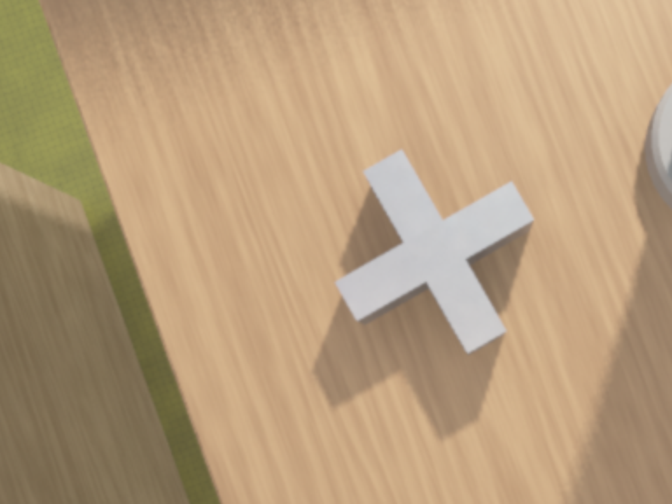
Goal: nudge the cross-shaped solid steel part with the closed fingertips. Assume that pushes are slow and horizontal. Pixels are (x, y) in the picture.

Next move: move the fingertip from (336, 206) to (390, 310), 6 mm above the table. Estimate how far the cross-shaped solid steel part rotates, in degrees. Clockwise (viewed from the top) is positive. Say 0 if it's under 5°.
-28
